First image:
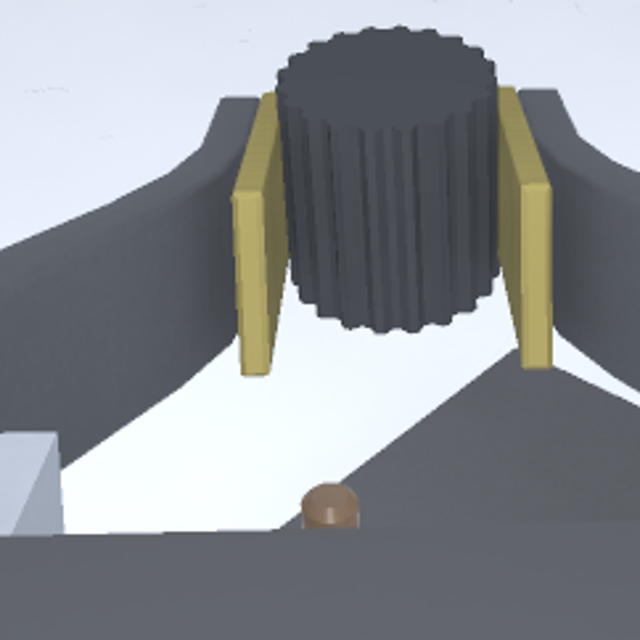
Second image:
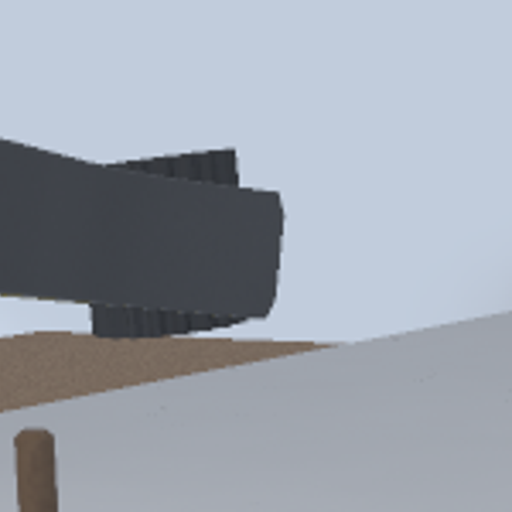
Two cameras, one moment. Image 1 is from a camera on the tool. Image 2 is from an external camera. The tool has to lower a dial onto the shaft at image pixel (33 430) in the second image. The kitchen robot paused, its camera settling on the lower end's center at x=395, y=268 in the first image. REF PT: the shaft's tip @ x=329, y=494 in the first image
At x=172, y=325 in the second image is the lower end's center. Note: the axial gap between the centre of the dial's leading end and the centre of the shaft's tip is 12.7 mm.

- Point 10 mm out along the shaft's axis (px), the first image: x=325, y=405
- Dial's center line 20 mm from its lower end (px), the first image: x=387, y=96
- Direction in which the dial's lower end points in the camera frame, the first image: [0.05, 0.91, 0.41]
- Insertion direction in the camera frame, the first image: [0.03, 0.94, 0.35]
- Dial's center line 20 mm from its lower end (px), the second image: x=155, y=177
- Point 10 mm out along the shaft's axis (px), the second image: x=29, y=356
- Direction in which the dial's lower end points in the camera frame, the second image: [0.14, 0.98, 0.12]
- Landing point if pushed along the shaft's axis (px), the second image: x=177, y=418
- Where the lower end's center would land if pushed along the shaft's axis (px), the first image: x=397, y=372
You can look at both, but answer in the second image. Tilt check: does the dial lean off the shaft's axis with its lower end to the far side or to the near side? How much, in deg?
Far side, 1°
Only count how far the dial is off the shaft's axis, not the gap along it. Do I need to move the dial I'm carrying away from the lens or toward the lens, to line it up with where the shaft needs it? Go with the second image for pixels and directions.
I need to move it toward the lens.
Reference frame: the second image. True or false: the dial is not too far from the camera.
False
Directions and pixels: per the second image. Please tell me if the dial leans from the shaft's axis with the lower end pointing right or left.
Right
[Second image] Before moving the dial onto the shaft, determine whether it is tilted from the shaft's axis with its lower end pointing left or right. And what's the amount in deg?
Right, 4°
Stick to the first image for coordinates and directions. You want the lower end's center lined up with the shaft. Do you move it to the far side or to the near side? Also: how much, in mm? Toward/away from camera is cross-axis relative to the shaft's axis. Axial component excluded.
Near side, 18.2 mm
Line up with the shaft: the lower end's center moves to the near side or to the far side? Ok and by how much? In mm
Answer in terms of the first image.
Near side, 18.2 mm
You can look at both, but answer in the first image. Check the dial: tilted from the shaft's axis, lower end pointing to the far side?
Yes
